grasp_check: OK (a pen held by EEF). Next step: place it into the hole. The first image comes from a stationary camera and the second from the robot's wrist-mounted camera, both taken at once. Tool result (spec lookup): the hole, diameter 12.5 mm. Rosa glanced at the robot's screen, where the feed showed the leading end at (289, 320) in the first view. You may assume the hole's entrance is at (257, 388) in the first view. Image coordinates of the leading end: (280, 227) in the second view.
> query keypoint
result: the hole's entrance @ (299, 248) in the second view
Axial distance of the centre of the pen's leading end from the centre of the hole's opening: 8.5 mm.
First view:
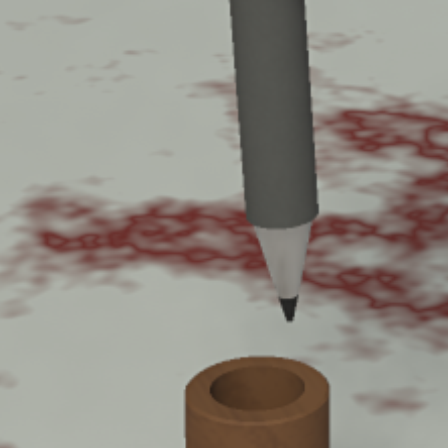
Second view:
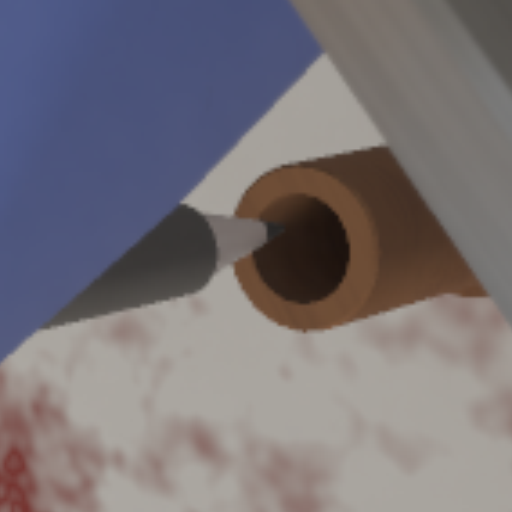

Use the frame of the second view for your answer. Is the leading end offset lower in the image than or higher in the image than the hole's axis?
higher
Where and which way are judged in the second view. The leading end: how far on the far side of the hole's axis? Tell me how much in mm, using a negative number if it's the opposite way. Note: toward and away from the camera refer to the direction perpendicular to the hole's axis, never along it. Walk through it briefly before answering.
The second view: leading end at (280, 227), hole at (299, 248)
The first view: leading end at (289, 320), hole at (257, 388)
Let g be the gap along the axis, d the offset away from the second view's camera, and s the offset downward in the second view
s ≈ -2.7 mm
In the second view it looks 1.3 mm out along the axis: 0.58 g + 0.81 d + 0.01 s = 1.3
In the first view it looks 8.8 mm out along the axis: 0.88 g - 0.01 d - 0.47 s = 8.8
Solving: g = 8.5 mm, d = -4.5 mm
So: -4.5
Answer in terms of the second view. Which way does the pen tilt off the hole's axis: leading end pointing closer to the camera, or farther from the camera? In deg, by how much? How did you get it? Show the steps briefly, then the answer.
If it were straight, the pen would be seen about 36° from end-on
It's seen about 39° from end-on
Its back end leans 39 - 36 = 3° farther from the camera, so its leading end points closer to the camera
So: closer, 3°
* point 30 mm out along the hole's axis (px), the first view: (255, 181)
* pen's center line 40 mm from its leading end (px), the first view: (269, 38)
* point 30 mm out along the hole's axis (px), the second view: (121, 293)
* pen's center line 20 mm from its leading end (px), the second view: (148, 256)
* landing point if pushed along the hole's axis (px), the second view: (327, 216)
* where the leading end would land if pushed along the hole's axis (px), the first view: (290, 376)
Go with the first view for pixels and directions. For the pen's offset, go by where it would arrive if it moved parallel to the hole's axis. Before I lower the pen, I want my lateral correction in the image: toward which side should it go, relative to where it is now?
The left.
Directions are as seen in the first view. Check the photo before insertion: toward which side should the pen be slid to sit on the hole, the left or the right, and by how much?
The left, 4.3 mm
